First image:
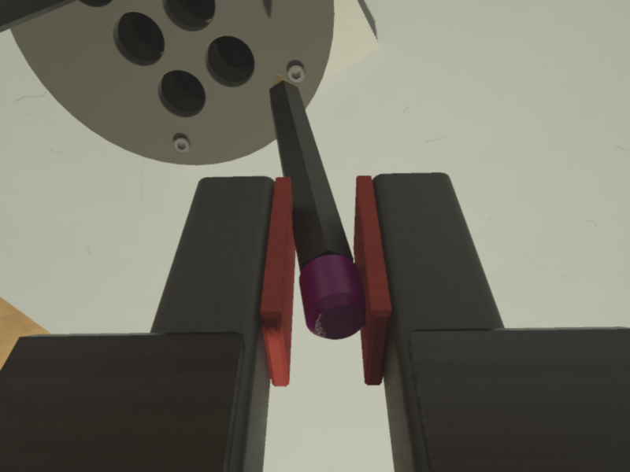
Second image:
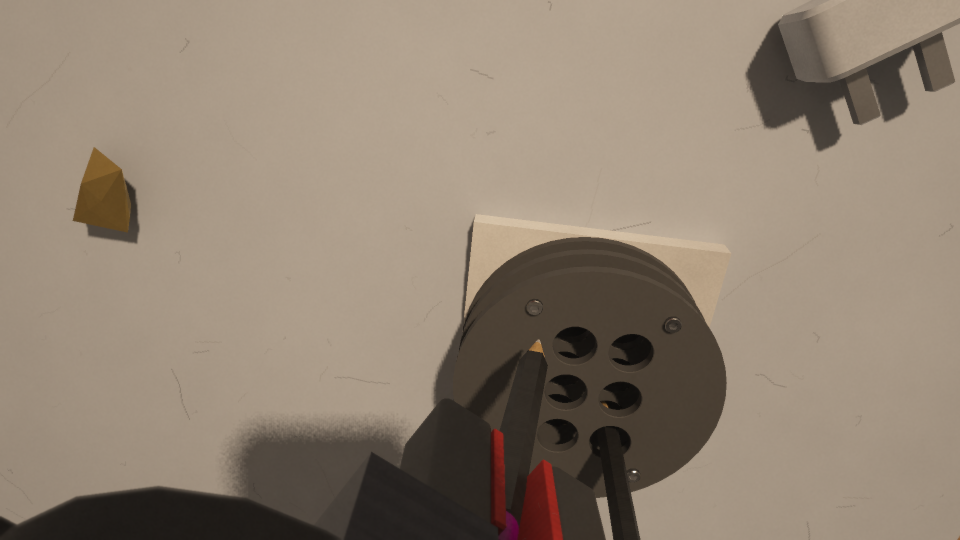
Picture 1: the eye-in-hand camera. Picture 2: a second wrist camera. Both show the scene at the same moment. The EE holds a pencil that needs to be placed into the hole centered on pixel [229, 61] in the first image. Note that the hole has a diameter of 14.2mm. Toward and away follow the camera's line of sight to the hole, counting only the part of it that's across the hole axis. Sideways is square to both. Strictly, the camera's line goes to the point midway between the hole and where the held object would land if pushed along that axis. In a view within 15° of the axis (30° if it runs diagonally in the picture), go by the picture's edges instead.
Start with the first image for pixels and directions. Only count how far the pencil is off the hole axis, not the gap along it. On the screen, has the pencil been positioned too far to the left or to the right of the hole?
It has been positioned too far to the right.
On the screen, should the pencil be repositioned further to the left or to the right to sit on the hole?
It should be repositioned further to the left.
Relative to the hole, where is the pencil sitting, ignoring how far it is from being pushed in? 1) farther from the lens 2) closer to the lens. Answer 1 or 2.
2
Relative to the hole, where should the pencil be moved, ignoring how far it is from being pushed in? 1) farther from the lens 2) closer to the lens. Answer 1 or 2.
1
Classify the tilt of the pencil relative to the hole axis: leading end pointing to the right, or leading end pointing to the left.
left
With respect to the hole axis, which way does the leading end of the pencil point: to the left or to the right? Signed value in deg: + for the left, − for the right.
+8
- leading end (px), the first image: (279,75)
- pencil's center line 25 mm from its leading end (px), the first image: (288,112)
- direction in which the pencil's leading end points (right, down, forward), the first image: [-0.14, -0.60, 0.79]
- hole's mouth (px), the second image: (574,346)
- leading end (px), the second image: (538,340)
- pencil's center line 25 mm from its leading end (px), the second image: (529,379)
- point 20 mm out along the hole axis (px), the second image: (579,381)
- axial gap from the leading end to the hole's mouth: 12.8 mm
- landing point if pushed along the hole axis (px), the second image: (538,320)
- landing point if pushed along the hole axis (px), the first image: (282,61)
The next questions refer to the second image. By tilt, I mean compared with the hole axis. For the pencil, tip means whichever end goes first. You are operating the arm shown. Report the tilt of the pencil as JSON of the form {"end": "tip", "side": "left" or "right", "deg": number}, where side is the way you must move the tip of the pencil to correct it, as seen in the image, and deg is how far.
{"end": "tip", "side": "left", "deg": 5}
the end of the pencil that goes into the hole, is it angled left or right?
right
